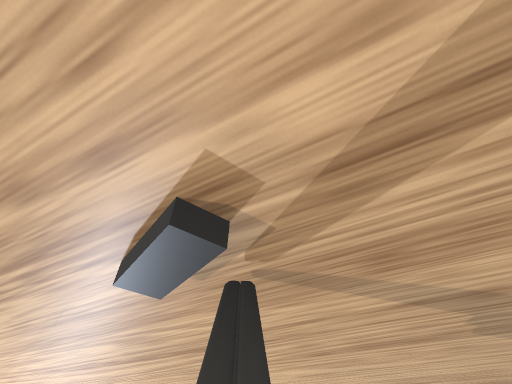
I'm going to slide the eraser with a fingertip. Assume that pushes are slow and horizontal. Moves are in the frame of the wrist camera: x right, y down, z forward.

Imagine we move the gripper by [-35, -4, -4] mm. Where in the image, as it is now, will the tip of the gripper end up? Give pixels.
[154, 276]

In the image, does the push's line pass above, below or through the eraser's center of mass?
Below it

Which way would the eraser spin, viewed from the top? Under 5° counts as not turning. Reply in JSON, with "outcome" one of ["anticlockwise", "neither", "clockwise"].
{"outcome": "clockwise"}
